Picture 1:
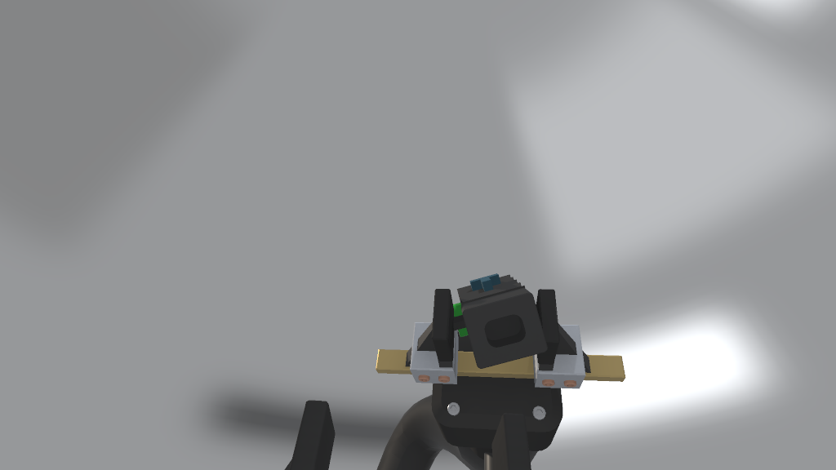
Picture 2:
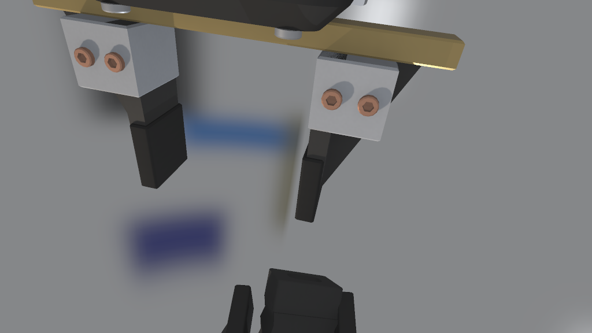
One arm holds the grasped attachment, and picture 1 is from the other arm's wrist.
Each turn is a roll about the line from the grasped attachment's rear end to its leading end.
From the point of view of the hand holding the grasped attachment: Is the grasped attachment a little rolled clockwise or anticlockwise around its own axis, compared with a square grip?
clockwise
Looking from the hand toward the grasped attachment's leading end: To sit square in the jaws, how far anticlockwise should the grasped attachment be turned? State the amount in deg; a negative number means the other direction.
14.6
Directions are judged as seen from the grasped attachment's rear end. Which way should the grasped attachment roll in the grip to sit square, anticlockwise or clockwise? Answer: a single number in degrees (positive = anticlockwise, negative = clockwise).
14.6
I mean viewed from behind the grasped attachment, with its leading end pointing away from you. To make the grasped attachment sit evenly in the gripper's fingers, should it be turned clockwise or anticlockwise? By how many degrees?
anticlockwise, 14.6°
